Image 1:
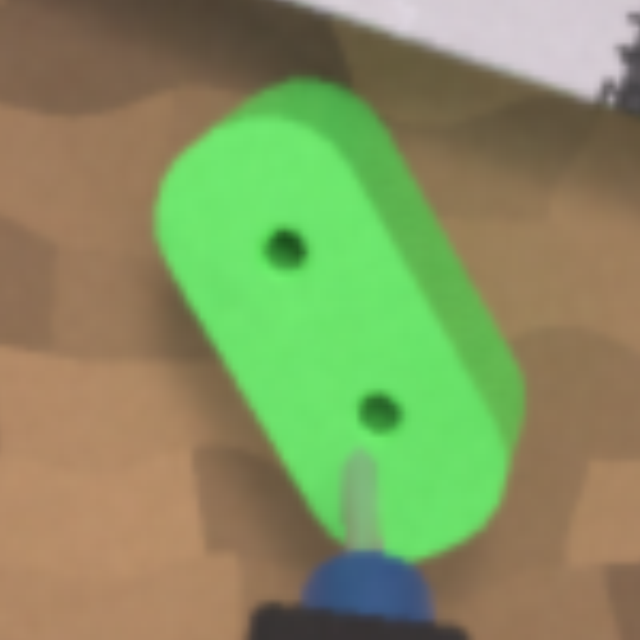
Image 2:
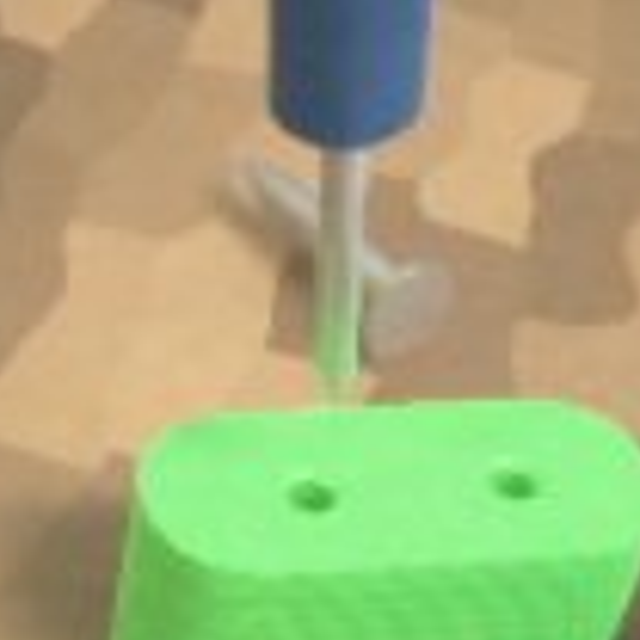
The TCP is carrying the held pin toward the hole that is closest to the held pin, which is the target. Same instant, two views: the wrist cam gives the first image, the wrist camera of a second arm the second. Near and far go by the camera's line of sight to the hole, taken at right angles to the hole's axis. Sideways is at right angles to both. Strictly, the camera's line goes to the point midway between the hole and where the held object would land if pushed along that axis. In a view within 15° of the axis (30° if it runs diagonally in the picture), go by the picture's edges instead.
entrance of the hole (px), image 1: (378, 417)
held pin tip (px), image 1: (359, 446)
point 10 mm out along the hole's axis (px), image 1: (361, 449)
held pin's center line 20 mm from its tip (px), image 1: (363, 549)
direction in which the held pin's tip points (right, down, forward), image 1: [0.00, -0.45, 0.89]
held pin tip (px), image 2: (334, 403)
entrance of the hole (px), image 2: (312, 490)
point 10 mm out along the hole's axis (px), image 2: (334, 397)
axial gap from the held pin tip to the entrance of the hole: 9.2 mm
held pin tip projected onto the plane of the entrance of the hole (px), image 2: (313, 488)
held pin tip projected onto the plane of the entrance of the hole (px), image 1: (374, 416)
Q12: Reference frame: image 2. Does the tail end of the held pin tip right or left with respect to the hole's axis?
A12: left
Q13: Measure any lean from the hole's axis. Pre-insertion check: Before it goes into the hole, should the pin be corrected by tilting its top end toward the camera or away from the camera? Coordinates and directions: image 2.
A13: Its top end should be tilted 9° away from the camera.
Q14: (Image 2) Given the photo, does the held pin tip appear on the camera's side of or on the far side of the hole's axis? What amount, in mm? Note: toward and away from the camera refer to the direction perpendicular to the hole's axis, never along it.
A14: 0.3 mm to the far side
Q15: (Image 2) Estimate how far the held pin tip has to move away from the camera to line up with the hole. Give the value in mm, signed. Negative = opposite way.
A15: -0.3
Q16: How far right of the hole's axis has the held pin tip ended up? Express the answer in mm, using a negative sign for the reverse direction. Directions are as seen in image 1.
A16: -0.3
